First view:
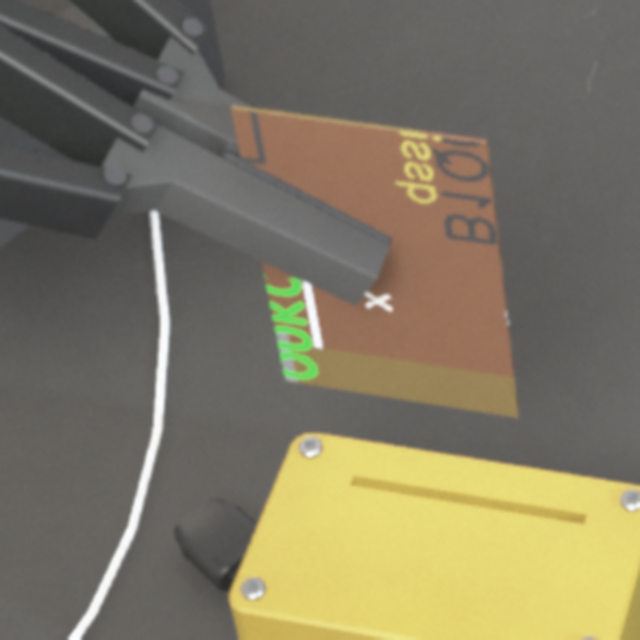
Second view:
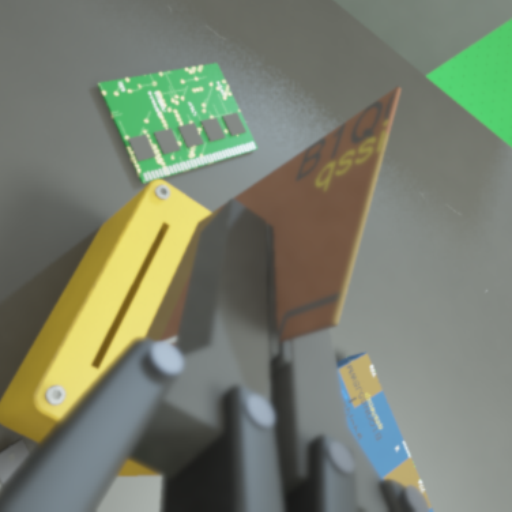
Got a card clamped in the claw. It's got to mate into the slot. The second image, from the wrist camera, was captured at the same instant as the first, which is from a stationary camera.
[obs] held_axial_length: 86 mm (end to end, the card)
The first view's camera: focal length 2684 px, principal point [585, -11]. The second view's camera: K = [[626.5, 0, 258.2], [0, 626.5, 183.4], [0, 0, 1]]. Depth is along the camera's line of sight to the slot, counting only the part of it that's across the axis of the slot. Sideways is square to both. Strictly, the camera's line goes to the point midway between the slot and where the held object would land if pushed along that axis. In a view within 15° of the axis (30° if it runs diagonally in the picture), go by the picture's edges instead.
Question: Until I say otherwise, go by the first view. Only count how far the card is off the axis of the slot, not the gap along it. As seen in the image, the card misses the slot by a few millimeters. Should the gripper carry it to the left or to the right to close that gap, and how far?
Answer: To the right, 11.4 mm

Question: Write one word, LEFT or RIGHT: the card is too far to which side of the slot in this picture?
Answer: LEFT

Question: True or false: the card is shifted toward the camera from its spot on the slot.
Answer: False

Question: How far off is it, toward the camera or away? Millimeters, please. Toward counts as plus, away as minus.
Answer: -4.5 mm
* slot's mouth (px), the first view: [467, 499]
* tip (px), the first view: [401, 398]
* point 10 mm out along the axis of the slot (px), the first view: [463, 472]
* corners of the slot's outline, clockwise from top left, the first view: [353, 475], [587, 514], [584, 524], [349, 485]
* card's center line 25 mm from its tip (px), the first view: [389, 323]
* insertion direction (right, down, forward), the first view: [0.06, 0.75, 0.66]
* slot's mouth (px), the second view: [133, 289]
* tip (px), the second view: [163, 299]
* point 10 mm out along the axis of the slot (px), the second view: [145, 282]
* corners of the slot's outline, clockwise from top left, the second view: [163, 221], [170, 225], [98, 370], [90, 365]
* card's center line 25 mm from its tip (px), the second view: [206, 276]
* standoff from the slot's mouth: 33.8 mm
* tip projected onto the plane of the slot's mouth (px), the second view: [118, 322]
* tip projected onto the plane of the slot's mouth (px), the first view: [416, 492]
